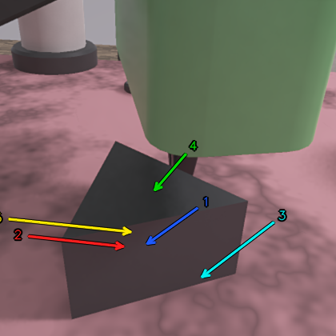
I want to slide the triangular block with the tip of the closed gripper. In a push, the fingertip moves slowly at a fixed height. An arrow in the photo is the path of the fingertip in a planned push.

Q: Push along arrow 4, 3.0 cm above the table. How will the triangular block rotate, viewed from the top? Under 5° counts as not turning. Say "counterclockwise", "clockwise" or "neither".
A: neither
